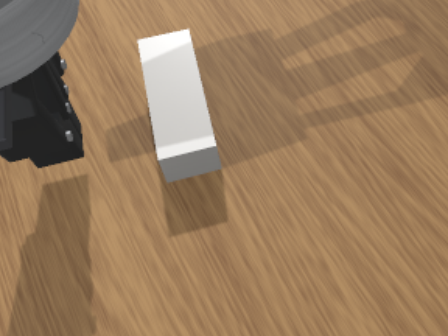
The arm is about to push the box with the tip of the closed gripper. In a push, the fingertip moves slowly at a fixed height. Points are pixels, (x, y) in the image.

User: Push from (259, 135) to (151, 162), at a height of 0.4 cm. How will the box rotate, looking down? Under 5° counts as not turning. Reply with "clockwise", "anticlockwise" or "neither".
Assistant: clockwise
